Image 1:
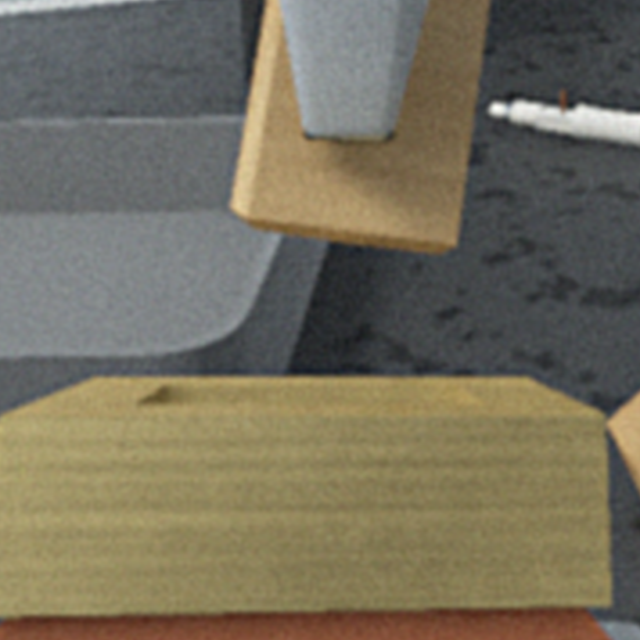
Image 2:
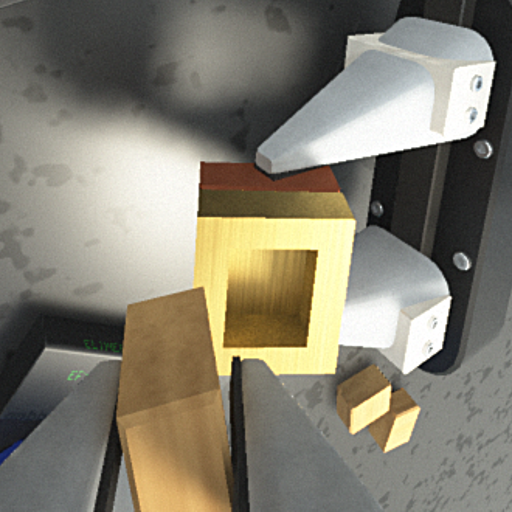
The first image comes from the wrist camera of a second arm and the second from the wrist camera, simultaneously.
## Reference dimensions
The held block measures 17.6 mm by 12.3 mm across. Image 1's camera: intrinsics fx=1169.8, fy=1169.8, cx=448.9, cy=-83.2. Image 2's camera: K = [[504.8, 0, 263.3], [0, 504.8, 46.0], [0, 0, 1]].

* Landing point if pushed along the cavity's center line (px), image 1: [333, 374]
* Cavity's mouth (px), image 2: [269, 299]
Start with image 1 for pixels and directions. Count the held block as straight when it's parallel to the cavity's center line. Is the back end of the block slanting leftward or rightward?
It slants rightward.
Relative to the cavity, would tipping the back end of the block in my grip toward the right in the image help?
No
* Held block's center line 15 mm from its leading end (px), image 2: [177, 414]
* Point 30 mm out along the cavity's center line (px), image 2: [293, 459]
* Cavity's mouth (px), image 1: [312, 393]
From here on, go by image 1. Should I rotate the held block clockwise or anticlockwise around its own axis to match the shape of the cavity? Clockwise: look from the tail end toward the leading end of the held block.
Clockwise
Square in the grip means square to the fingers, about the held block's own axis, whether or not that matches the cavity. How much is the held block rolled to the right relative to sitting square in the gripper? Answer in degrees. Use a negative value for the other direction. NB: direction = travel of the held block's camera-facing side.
12
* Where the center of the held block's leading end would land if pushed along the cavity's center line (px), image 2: [178, 292]
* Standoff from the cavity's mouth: 11.2 mm
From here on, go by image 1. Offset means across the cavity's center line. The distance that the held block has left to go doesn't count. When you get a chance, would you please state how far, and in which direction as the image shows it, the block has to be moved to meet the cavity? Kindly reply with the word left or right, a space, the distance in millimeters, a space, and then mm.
left 1.5 mm
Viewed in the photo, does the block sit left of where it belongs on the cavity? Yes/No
No
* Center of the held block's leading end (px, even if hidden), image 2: [174, 340]
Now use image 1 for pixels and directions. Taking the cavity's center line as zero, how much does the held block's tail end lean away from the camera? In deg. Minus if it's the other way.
-6
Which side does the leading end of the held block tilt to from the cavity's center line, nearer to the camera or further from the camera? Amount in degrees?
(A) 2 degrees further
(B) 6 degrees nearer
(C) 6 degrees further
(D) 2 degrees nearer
C
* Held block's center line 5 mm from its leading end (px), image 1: [347, 178]
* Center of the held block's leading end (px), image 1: [338, 236]
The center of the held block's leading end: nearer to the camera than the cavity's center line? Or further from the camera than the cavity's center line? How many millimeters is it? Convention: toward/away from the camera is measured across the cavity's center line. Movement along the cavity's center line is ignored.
17.3 mm further
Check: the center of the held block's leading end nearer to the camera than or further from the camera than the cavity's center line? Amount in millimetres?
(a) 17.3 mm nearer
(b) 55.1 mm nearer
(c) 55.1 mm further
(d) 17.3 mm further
d
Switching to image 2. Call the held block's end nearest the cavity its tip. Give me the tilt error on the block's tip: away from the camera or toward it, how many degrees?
Away from the camera, 7°
